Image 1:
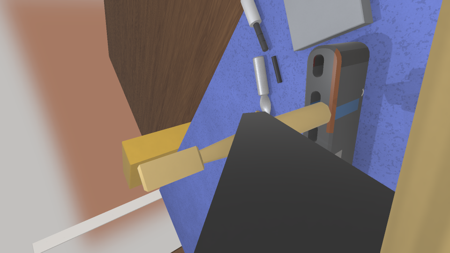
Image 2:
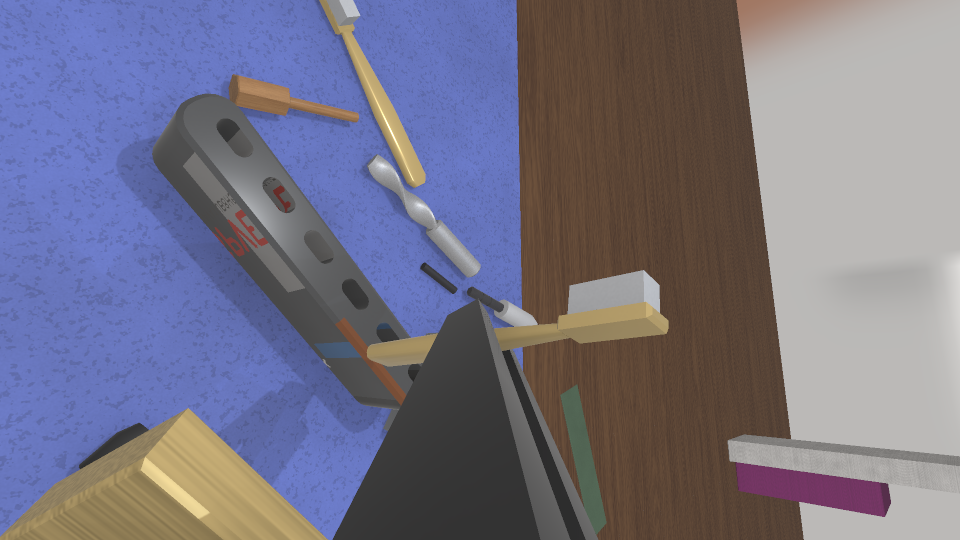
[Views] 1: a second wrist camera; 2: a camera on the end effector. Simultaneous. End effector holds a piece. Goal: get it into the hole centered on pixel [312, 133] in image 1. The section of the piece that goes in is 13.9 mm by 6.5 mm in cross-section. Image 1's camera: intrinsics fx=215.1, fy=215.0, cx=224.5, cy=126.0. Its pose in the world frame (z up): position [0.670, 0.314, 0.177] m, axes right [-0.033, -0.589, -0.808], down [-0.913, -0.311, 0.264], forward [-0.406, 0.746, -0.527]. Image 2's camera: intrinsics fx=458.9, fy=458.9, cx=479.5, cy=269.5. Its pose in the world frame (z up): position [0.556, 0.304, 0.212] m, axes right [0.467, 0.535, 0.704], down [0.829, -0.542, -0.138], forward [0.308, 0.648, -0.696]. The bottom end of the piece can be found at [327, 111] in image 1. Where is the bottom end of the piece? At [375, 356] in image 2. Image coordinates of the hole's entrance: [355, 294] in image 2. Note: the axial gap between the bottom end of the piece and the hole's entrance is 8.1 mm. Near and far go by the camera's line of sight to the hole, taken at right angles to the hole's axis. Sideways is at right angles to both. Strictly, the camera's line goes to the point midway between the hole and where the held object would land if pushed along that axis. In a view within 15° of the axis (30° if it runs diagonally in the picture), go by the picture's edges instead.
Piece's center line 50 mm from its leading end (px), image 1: [267, 132]
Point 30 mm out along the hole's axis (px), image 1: [286, 145]
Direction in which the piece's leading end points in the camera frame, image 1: [0.85, -0.26, 0.46]
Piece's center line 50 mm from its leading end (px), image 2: [464, 344]
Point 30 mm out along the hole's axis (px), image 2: [397, 286]
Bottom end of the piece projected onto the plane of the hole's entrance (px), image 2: [364, 356]
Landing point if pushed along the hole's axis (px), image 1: [333, 108]
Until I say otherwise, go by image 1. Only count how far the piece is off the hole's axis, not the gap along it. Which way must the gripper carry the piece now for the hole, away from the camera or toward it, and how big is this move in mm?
Away from the camera, 23.9 mm.
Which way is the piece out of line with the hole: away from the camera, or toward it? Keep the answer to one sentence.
It is out of line toward the camera.
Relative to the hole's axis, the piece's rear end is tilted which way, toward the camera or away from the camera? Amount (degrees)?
Away, 4 degrees
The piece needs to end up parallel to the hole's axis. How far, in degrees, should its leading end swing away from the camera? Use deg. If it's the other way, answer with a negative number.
4
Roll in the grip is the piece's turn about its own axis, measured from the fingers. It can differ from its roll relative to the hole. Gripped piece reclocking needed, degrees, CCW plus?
-28°
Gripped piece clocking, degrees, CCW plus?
+28°
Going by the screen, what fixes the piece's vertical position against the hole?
Bring it lower
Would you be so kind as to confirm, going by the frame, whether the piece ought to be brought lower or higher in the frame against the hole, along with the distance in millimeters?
Lower, 9.8 mm
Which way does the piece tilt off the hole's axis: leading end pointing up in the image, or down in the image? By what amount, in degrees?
Down, 2 degrees
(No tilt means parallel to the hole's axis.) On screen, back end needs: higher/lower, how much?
Lower, 2°
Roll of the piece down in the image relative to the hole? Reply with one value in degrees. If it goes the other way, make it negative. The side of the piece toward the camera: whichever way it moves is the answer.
-28
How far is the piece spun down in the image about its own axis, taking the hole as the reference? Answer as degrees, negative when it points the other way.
-28
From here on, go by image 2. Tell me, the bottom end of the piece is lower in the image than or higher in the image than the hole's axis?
Lower
